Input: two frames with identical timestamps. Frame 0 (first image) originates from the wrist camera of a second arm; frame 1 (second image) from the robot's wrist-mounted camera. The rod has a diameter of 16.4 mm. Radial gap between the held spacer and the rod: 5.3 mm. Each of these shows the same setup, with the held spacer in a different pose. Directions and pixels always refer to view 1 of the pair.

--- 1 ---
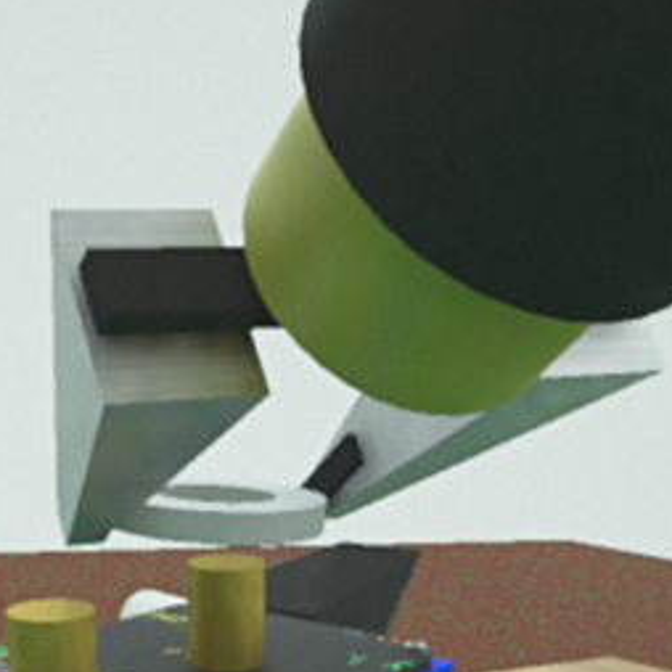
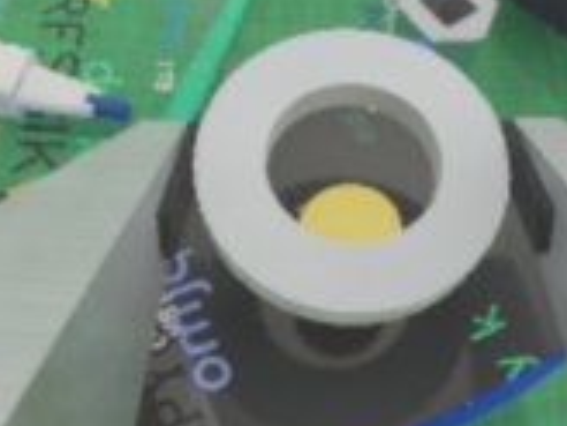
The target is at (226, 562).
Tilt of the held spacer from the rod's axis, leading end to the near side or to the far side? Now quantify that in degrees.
Near side, 1°

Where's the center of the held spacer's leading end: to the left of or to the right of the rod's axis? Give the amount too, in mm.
Left, 2.8 mm

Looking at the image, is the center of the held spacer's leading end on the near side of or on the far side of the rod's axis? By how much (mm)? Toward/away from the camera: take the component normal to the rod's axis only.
Far side, 5.6 mm

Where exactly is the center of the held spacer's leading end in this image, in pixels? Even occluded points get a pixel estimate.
(213, 525)

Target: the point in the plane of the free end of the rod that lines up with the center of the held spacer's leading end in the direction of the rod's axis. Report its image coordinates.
(213, 556)

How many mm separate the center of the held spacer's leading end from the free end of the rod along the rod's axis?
6.9 mm

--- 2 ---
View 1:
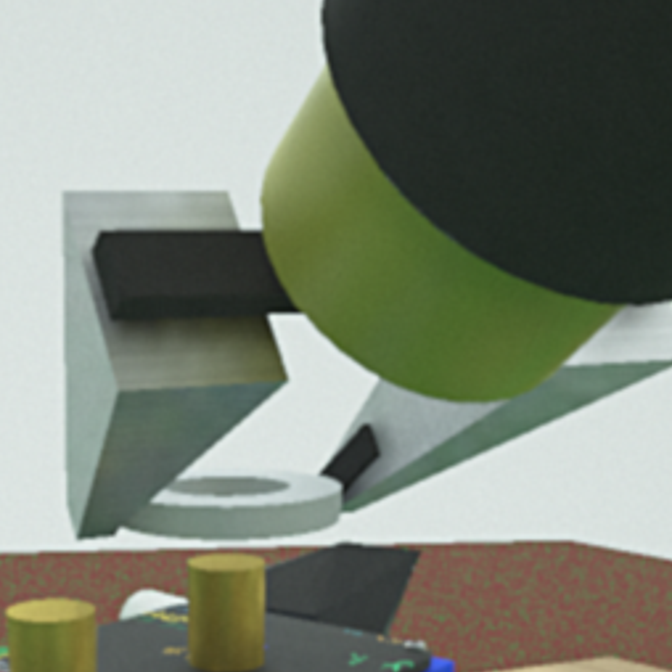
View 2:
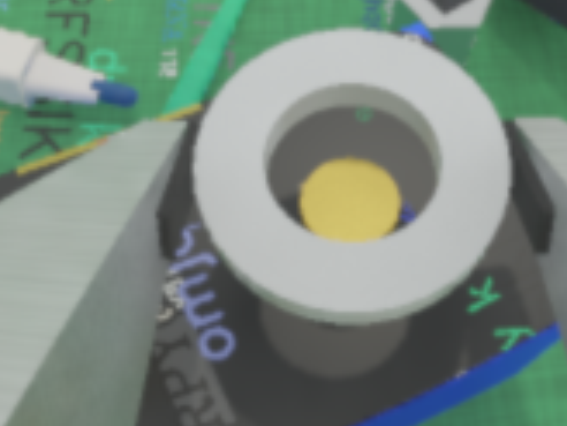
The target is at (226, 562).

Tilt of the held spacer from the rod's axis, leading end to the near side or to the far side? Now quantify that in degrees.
0°

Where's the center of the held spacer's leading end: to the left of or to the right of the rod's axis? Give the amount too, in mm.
0.0 mm

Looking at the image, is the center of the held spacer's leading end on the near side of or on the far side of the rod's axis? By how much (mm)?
0.0 mm

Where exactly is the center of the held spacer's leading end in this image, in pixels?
(226, 518)

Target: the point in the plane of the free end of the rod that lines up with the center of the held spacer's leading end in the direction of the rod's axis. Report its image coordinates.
(226, 562)

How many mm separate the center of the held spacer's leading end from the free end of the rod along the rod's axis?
9.4 mm

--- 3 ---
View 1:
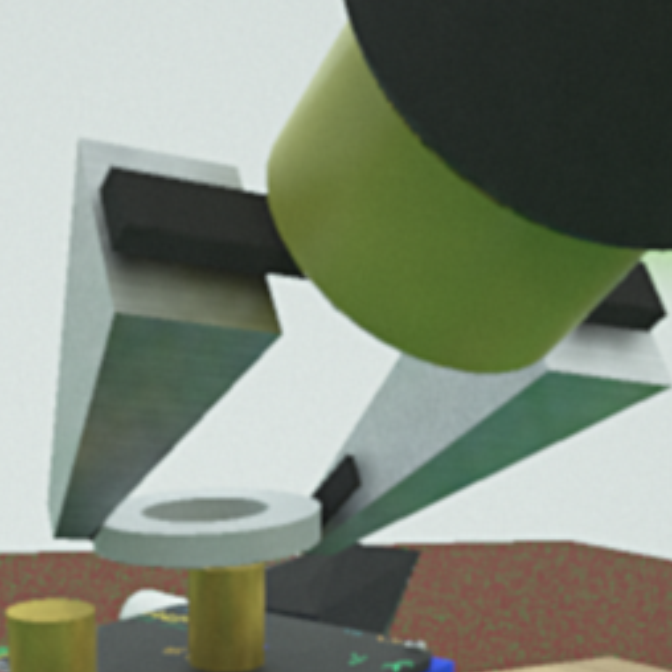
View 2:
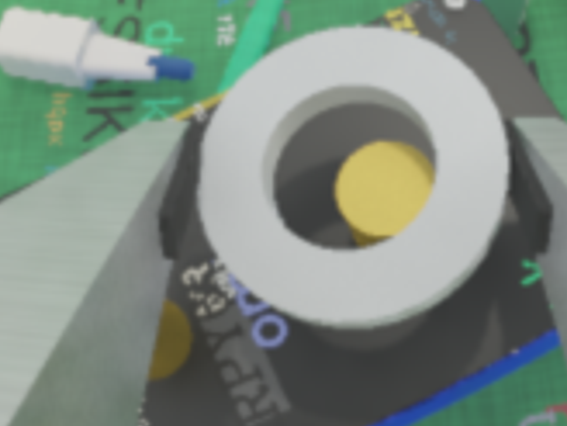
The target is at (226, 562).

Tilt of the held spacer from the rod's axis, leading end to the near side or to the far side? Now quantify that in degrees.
Far side, 1°

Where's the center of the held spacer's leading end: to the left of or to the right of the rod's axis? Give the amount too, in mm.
Left, 4.2 mm

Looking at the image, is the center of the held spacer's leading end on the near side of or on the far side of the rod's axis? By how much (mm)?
Near side, 1.9 mm

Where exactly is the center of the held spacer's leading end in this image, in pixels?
(206, 541)

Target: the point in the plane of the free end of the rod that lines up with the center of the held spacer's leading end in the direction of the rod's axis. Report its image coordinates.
(206, 564)

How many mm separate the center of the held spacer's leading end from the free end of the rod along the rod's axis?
4.9 mm

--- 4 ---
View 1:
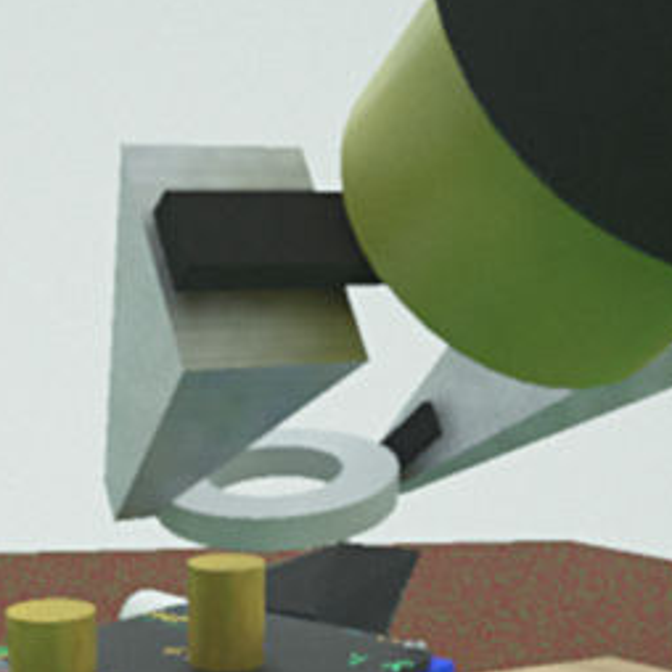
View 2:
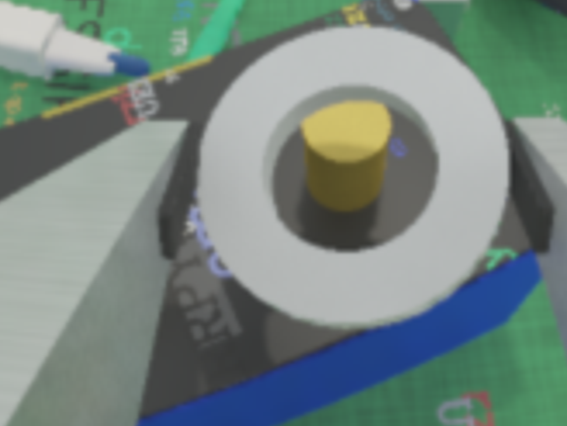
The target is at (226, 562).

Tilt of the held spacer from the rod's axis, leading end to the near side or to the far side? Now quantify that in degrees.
Far side, 12°

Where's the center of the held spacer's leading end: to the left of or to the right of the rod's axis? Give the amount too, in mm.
Right, 10.0 mm

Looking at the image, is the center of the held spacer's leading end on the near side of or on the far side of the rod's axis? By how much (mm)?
Near side, 17.4 mm

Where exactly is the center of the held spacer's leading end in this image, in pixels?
(275, 502)

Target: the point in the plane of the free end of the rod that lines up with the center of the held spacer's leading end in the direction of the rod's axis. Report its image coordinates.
(275, 580)

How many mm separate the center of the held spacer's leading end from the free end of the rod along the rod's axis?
15.9 mm

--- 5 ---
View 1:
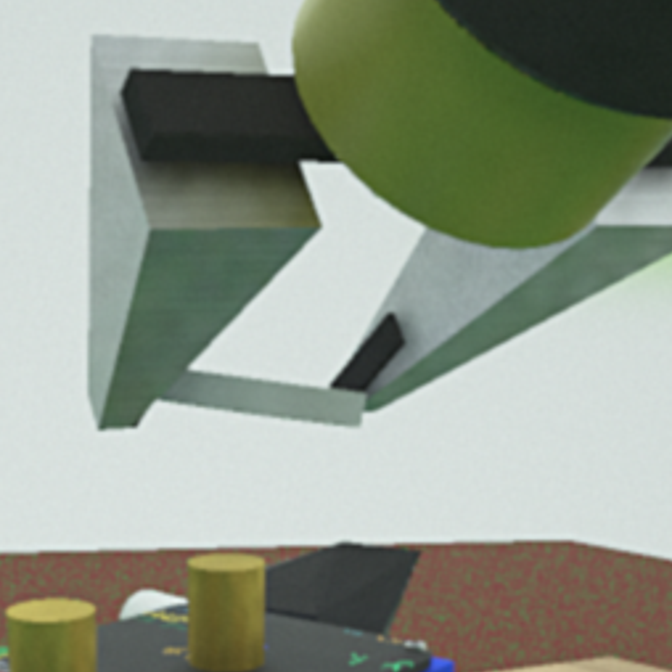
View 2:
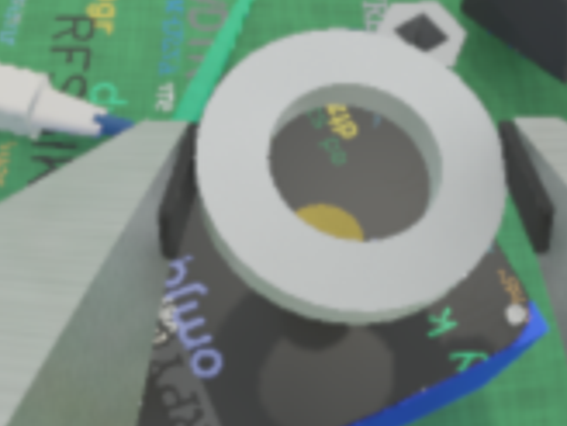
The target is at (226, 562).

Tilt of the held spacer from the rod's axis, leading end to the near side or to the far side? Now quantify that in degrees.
Near side, 5°

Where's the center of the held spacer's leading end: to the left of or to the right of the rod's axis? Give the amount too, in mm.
Right, 4.2 mm

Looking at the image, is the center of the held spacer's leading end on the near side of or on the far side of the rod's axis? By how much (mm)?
Far side, 1.6 mm

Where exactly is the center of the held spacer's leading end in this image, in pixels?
(246, 411)

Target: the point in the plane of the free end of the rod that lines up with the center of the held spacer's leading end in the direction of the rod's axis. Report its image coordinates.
(246, 560)

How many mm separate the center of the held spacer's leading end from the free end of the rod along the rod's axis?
31.6 mm

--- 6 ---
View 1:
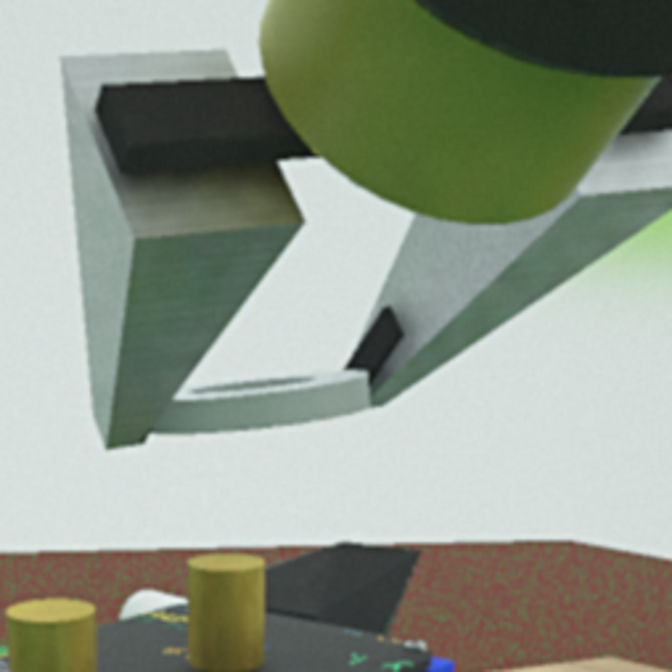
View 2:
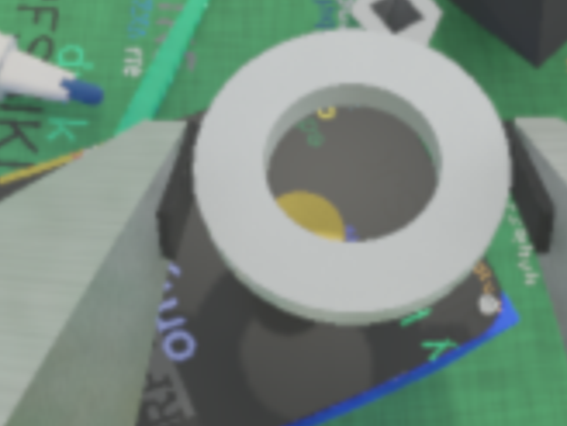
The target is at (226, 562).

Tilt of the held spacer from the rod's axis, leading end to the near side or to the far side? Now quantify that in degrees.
Near side, 1°

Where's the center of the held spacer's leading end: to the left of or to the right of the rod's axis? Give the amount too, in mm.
Right, 6.0 mm

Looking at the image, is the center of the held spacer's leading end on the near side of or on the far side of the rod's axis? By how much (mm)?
Far side, 2.8 mm

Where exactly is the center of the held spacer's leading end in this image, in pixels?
(254, 418)

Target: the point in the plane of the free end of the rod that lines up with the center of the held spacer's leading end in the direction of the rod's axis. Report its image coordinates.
(254, 559)

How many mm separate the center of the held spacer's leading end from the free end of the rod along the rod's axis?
30.1 mm
